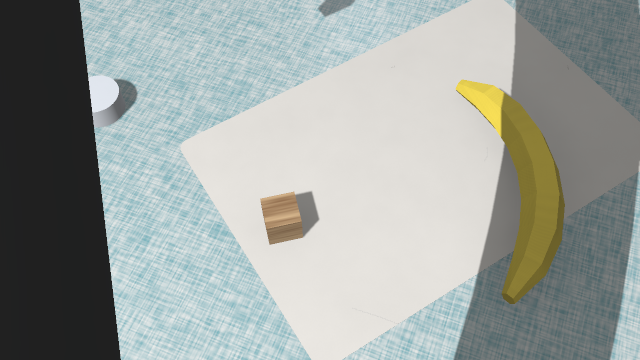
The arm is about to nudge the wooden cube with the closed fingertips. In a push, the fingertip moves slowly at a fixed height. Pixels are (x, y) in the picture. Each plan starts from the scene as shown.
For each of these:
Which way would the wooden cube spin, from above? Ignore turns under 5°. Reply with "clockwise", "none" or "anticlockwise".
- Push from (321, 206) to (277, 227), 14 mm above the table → clockwise
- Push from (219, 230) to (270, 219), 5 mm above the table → clockwise
